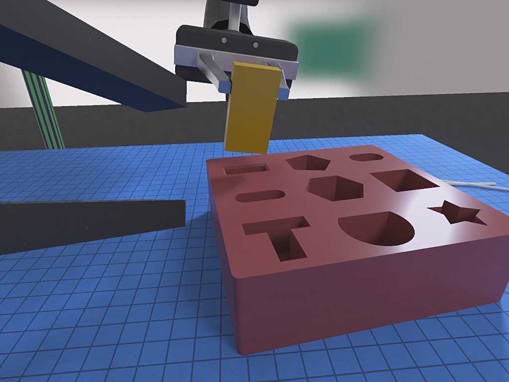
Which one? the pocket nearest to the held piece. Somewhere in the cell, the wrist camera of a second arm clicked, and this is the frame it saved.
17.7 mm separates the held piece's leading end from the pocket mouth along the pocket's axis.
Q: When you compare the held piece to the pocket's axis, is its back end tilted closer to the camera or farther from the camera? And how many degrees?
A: 5° closer

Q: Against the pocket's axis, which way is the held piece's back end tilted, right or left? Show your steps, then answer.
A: Tip at [245, 149]
50 mm back along its center line: [253, 89]
If it were straight, that would be at [243, 87]
The difference has a component of 10.5 px right
At about 1.29 px/mm, that's 10.5 / 1.29 = 8.1 mm
Its back end leans asin(8.1 / 50) = 9° that way, so its tip points left
Answer: right

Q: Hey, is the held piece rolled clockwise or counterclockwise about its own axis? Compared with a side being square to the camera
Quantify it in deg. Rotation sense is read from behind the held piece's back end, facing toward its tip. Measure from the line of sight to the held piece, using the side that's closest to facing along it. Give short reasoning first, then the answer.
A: Across its tip, its midline runs from [224, 147] to [265, 150]
Square to the camera, that would run from [224, 146] to [265, 152]
So it's rolled about 11° counterclockwise
Answer: 11° counterclockwise
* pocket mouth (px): [245, 168]
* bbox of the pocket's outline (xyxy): [224, 163, 268, 174]
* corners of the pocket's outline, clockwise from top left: [224, 167], [263, 163], [268, 170], [226, 174]
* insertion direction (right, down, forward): [0.02, 0.90, 0.43]
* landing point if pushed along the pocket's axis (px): [245, 168]
